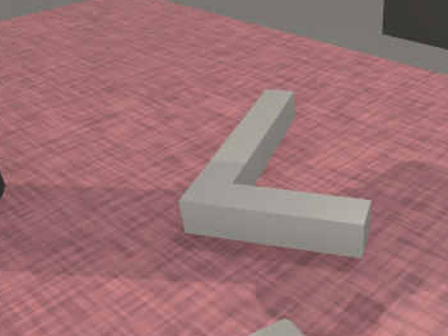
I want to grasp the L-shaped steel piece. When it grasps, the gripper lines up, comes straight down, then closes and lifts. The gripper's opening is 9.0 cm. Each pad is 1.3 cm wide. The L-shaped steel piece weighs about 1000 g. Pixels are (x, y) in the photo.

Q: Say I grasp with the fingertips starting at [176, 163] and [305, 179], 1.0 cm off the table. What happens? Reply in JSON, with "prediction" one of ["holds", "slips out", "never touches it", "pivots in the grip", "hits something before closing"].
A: {"prediction": "holds"}
